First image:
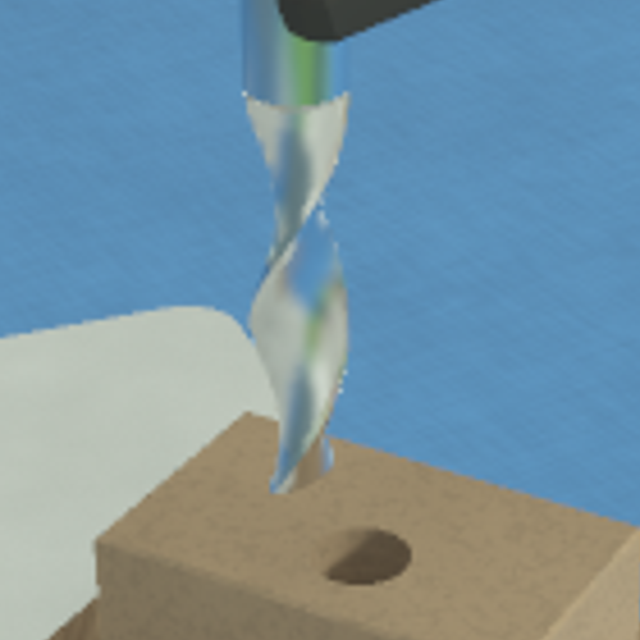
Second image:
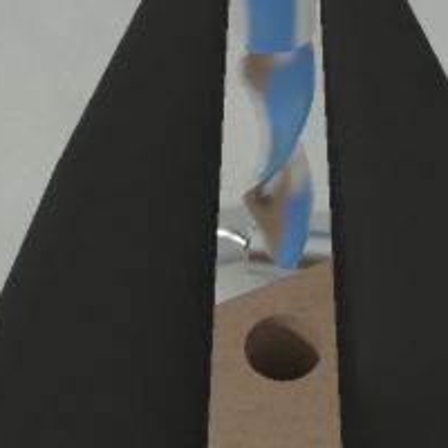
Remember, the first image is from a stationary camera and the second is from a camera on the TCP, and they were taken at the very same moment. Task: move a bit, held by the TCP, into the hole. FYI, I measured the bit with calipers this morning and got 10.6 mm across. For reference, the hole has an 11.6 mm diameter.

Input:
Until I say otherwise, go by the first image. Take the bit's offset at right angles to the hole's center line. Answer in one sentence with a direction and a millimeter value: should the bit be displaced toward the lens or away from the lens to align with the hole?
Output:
It should be displaced 5 mm away from the lens.

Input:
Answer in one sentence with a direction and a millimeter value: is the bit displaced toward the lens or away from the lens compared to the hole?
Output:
It is displaced 5 mm toward the lens.

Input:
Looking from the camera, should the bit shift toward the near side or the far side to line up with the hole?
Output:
Far side

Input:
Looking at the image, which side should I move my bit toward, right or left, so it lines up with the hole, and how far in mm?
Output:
Right, 6 mm

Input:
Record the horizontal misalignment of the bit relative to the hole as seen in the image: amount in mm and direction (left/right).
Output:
6 mm left

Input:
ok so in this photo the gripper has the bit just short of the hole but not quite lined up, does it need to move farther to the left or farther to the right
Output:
farther to the right
